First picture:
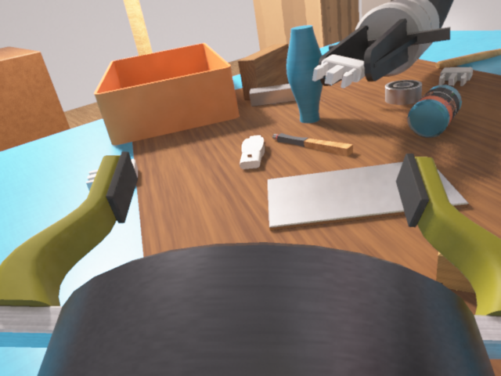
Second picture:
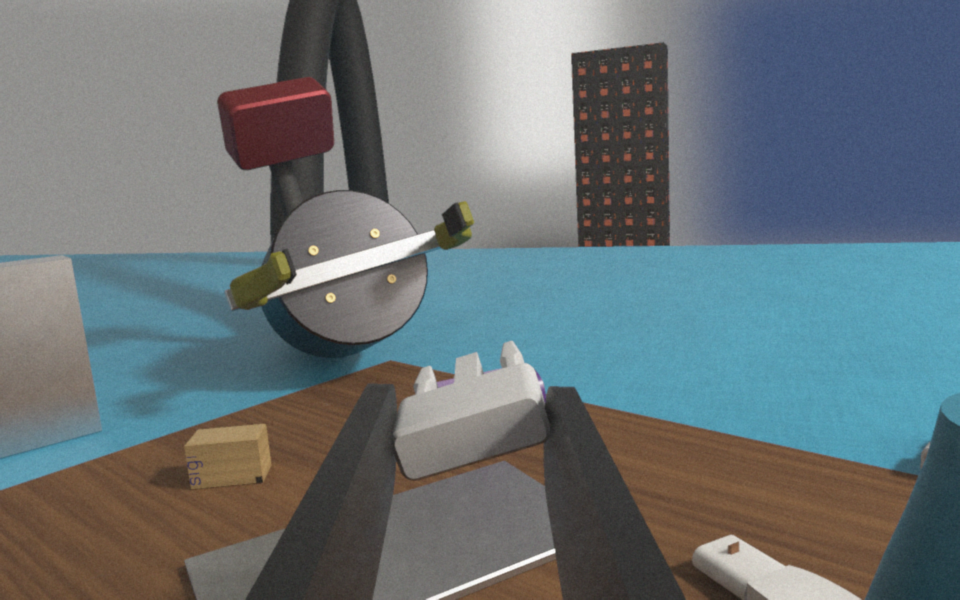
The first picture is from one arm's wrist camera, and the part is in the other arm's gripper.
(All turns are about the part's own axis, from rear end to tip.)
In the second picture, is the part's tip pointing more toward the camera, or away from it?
away
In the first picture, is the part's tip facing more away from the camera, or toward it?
toward
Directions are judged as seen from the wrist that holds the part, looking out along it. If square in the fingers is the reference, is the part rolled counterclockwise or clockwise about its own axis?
counterclockwise
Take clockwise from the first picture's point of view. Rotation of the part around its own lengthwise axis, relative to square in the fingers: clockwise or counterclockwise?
clockwise
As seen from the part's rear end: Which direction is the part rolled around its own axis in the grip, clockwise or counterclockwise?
counterclockwise
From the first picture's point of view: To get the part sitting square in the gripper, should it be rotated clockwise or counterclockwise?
counterclockwise
